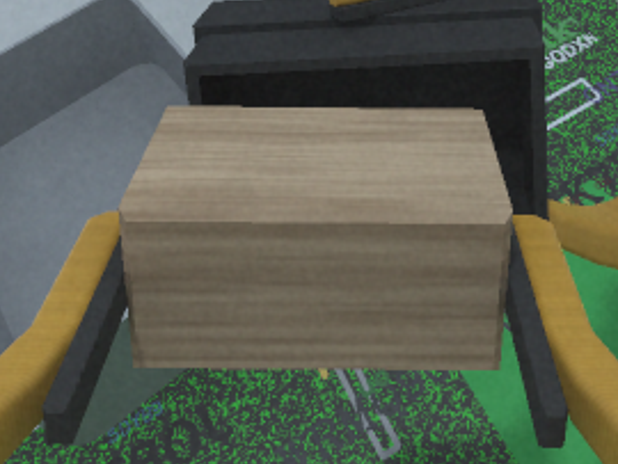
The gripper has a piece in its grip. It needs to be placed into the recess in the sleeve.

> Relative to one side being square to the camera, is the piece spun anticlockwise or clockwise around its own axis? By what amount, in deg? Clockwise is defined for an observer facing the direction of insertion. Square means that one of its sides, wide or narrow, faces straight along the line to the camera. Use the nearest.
anticlockwise, 4°
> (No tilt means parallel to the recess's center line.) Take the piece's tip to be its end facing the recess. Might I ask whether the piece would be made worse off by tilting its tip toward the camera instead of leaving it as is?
Yes
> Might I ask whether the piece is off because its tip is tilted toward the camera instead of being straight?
Yes
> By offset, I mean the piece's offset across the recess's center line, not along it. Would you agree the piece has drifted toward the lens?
No
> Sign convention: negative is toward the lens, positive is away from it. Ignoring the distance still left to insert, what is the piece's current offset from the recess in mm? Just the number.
2
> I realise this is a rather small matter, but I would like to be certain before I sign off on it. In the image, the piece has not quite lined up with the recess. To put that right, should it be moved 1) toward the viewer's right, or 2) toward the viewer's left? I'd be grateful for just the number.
1
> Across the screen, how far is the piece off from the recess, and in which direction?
5 mm to the left
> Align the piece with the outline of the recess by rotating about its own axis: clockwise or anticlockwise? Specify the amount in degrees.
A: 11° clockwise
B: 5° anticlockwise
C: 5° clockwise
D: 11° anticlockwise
B
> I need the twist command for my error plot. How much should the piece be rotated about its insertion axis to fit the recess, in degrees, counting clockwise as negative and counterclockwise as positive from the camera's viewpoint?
5°
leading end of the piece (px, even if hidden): (325, 173)
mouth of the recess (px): (368, 152)
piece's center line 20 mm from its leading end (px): (317, 280)
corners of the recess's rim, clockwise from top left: (198, 76), (530, 59), (535, 227), (220, 239)
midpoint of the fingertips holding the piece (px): (321, 224)
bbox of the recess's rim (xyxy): [198, 59, 535, 239]
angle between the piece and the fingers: 0°
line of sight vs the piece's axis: 33°
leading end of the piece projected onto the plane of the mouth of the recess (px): (328, 157)
